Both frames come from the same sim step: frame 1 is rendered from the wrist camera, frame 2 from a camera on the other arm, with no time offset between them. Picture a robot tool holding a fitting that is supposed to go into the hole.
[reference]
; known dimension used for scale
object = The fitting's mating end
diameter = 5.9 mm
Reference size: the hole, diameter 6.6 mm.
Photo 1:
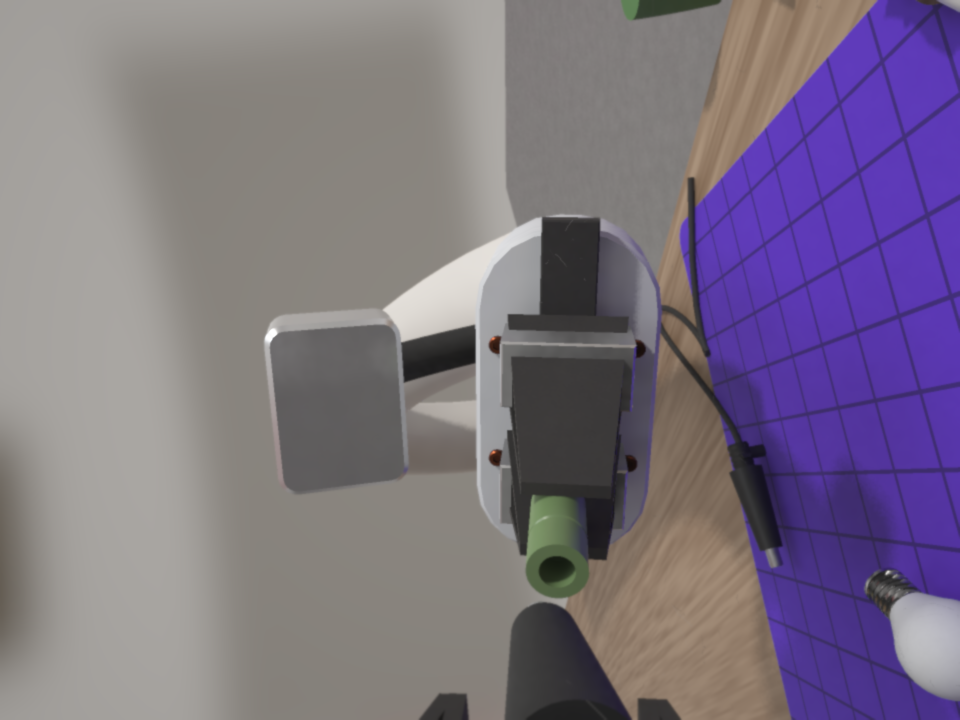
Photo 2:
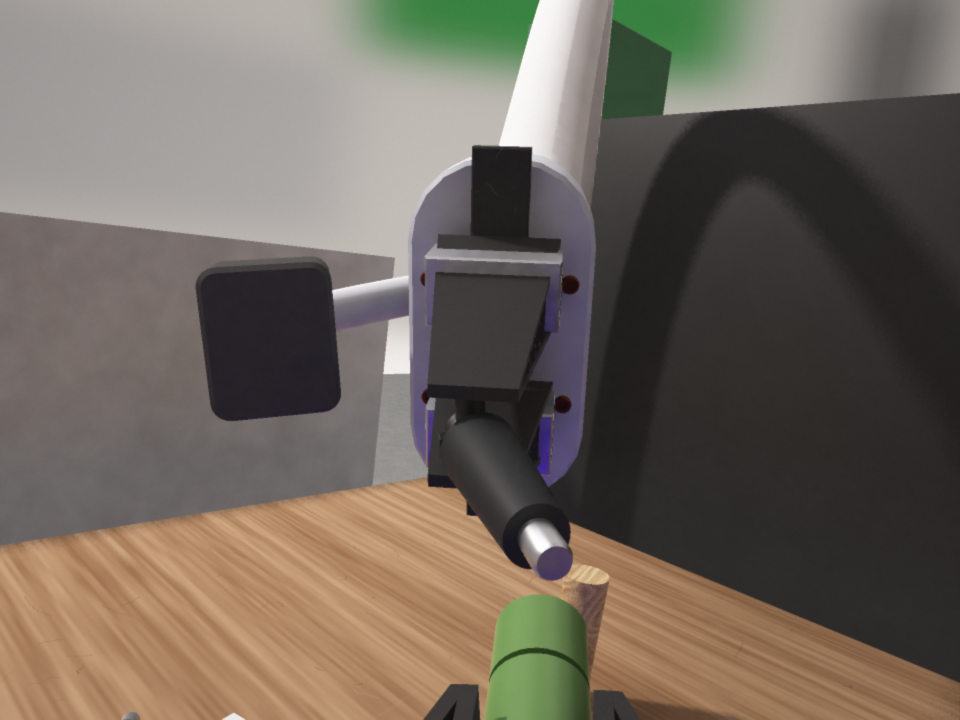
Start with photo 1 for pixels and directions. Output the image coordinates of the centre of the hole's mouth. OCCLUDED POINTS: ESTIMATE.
(557, 571)

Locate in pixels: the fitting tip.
(540, 617)

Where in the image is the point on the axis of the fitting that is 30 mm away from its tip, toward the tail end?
(559, 702)

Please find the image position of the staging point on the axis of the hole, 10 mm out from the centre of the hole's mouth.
(556, 608)

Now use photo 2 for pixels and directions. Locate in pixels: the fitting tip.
(554, 563)

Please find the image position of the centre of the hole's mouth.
(541, 632)

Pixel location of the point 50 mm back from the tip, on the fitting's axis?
(475, 444)

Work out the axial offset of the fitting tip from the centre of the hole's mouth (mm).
11 mm

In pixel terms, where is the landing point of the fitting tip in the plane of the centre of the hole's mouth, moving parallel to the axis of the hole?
(553, 615)

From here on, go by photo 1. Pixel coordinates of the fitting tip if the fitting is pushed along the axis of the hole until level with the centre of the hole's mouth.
(542, 578)

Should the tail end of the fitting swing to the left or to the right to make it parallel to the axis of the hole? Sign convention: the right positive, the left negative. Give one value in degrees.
-5.9

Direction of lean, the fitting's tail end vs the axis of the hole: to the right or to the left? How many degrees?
right, 5.9 degrees

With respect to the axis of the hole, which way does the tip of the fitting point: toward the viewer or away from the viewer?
away

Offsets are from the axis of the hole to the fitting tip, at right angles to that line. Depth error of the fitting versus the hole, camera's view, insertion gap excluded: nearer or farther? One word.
farther

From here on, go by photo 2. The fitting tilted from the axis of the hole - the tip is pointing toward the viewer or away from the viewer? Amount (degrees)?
toward, 6.9 degrees
